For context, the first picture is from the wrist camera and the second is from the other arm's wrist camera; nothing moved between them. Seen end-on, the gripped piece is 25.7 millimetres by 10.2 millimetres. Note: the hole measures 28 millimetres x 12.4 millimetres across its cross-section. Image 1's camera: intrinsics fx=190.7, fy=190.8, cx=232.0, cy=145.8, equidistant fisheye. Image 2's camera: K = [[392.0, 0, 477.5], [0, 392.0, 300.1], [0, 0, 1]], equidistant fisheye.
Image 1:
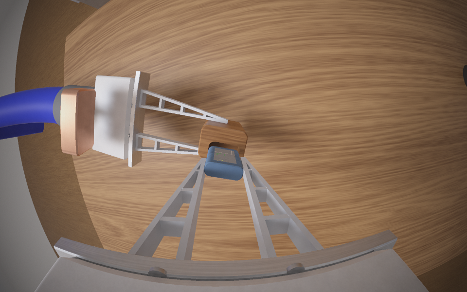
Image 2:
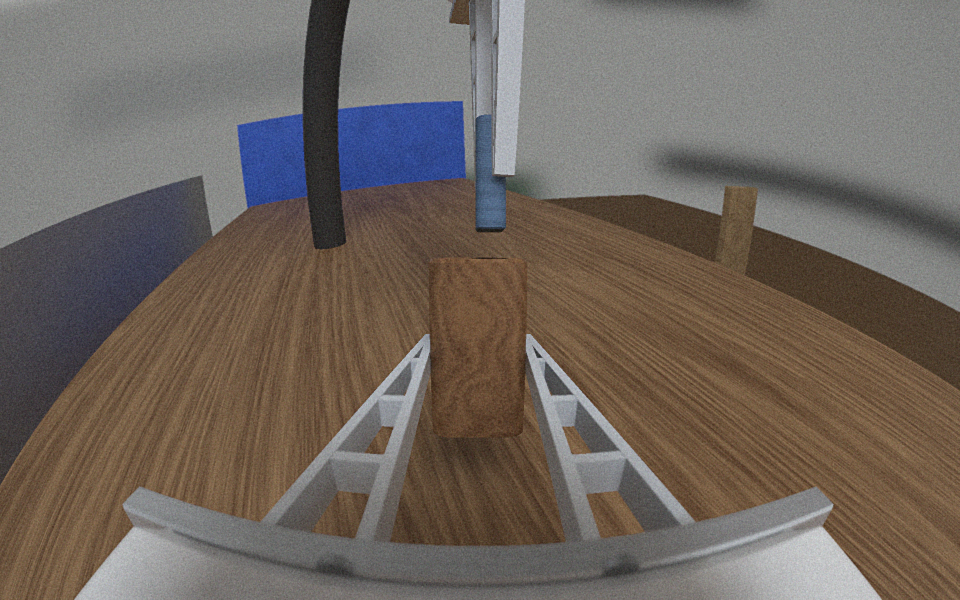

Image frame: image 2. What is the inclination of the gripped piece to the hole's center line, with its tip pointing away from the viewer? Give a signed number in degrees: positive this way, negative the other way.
0

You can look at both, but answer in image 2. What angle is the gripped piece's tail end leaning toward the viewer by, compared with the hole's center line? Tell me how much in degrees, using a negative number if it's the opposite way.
0

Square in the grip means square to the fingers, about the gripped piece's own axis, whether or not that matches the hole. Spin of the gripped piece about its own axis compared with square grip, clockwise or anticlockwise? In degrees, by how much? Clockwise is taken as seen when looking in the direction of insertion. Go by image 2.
clockwise, 11°

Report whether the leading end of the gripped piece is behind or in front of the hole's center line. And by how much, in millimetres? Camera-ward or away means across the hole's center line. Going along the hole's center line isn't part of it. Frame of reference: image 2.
0 mm

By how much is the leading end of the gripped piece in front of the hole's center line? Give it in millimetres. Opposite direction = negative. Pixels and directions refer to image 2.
0
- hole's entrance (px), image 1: (223, 150)
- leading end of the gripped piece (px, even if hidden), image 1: (223, 153)
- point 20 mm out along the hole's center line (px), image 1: (224, 157)
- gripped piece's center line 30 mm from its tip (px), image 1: (223, 166)
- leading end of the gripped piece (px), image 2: (489, 230)
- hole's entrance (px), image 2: (489, 258)
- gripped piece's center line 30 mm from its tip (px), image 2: (489, 149)
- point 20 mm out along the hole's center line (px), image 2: (489, 202)
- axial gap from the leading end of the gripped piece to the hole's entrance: 10 mm
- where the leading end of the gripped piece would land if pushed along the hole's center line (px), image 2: (489, 258)
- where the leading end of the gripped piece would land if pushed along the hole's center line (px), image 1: (223, 150)
